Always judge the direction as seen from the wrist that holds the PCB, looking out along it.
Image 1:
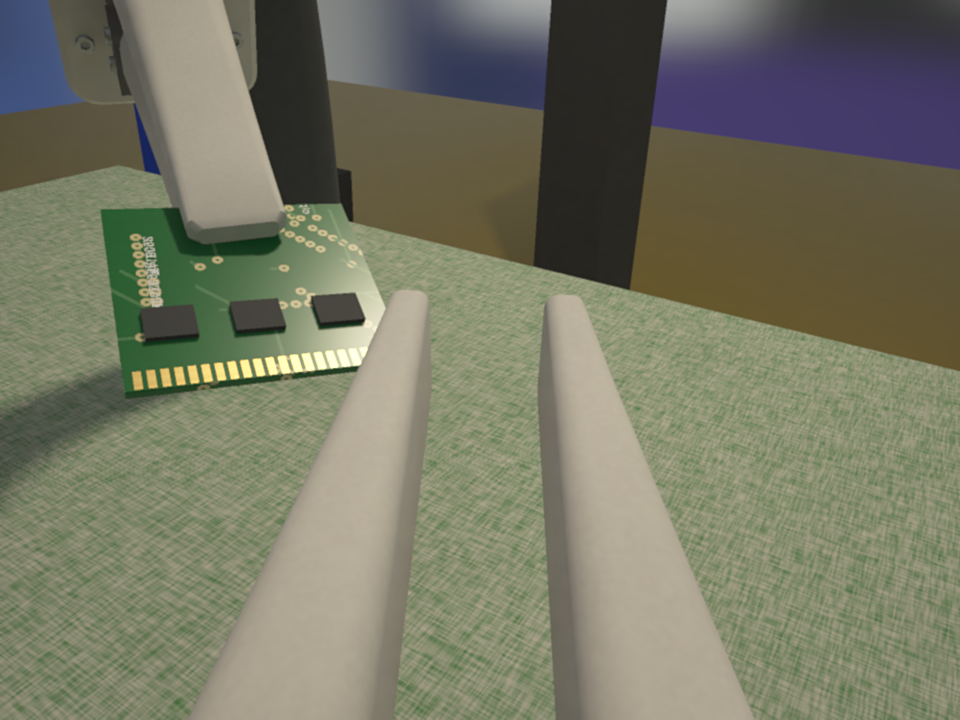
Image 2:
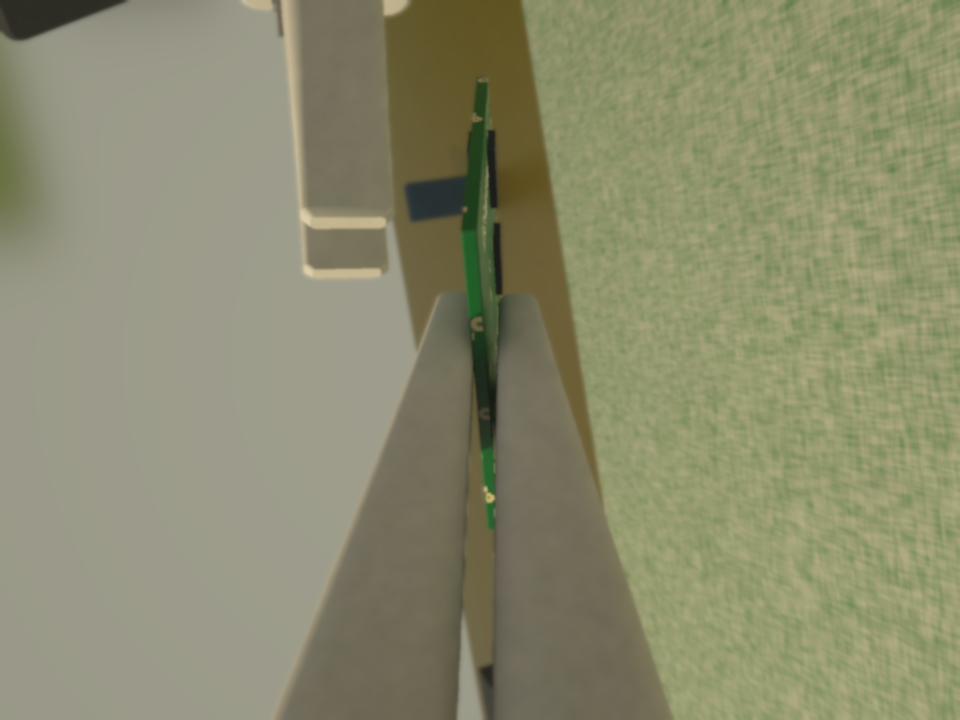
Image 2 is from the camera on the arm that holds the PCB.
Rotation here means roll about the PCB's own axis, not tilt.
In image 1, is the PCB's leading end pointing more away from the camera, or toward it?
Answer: Toward

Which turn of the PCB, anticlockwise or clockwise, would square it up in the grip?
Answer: Clockwise

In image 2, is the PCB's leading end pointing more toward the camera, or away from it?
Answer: Away
